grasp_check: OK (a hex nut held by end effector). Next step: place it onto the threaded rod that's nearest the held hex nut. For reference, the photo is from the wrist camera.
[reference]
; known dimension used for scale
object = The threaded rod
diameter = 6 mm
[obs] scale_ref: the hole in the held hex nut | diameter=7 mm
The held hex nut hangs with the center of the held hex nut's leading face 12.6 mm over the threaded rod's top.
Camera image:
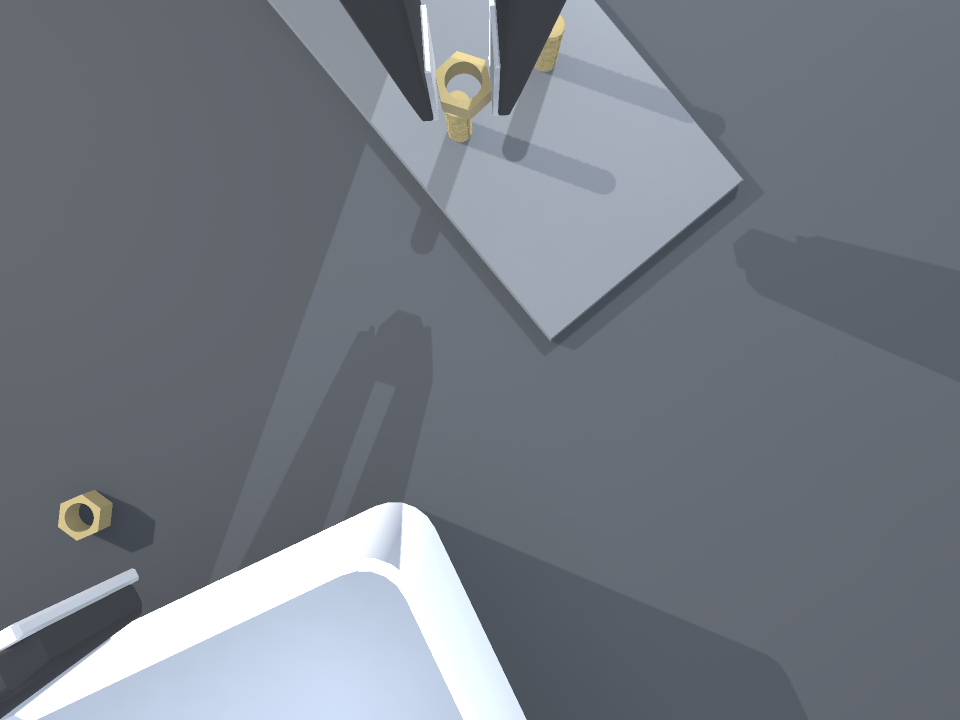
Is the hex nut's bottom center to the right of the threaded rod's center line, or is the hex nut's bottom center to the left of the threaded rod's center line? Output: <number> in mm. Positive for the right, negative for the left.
+1.6
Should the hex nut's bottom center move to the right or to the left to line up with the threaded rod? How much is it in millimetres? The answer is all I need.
left, 1.6 mm
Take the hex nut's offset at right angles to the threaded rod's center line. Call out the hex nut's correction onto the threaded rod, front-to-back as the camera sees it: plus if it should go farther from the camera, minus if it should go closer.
+2.9 mm
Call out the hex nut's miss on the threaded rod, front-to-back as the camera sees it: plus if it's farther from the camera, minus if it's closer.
-2.9 mm
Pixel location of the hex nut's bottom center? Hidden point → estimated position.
[464, 92]
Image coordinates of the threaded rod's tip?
[457, 103]
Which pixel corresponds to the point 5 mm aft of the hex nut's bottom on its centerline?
[463, 81]
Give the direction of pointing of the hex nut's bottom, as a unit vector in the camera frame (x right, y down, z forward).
[0.00, -0.02, 1.00]
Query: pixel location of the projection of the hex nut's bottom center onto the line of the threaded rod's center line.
[454, 77]
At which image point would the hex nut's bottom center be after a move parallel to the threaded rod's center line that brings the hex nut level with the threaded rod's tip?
[466, 116]
